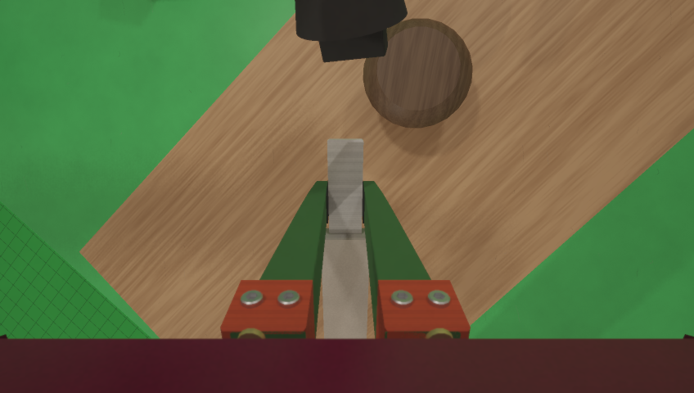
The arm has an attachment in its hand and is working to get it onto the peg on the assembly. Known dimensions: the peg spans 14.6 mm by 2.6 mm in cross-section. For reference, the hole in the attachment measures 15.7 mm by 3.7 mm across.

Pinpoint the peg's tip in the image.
(345, 139)
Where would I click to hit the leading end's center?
(355, 54)
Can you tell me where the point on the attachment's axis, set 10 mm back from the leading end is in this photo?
(351, 24)
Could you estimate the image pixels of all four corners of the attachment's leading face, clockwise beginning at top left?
(328, 52), (388, 45), (385, 56), (322, 63)
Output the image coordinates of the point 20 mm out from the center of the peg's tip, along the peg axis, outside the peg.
(345, 88)
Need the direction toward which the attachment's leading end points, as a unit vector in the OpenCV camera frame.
[0.17, 0.75, 0.64]
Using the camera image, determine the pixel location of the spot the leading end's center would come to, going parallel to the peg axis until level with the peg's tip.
(354, 142)
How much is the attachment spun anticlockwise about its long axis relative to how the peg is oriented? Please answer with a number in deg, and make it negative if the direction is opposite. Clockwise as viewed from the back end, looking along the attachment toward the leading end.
-12
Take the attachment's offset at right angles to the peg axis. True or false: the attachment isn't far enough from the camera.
True
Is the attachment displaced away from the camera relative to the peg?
No
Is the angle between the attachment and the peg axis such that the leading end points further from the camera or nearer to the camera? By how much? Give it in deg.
further, 14 degrees
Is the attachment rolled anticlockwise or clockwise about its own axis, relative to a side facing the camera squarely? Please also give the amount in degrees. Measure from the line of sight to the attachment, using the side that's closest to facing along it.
clockwise, 13 degrees
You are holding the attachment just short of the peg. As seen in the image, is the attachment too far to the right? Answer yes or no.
Yes
